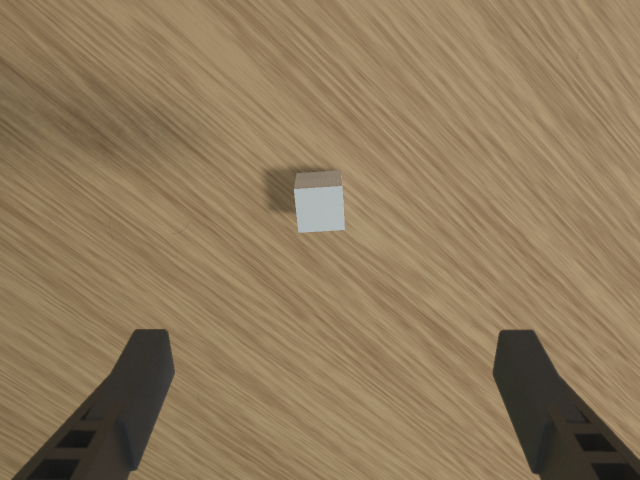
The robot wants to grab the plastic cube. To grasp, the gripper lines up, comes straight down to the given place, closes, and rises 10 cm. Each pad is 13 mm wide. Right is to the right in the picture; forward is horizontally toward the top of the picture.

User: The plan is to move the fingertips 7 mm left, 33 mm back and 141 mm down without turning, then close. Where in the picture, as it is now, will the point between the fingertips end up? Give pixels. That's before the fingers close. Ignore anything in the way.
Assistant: [319, 237]

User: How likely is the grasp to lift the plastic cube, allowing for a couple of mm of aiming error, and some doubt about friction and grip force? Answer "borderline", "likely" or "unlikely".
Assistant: borderline

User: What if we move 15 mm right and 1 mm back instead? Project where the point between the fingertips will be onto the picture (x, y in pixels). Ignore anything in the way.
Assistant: [385, 357]

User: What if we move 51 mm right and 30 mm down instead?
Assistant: [487, 297]

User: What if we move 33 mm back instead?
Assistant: [331, 438]

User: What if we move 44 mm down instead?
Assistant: [332, 274]
